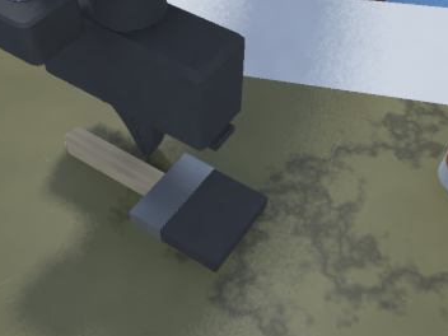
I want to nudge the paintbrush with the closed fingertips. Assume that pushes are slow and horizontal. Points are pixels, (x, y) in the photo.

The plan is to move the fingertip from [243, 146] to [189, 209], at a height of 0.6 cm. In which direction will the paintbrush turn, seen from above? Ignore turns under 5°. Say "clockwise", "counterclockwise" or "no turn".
clockwise
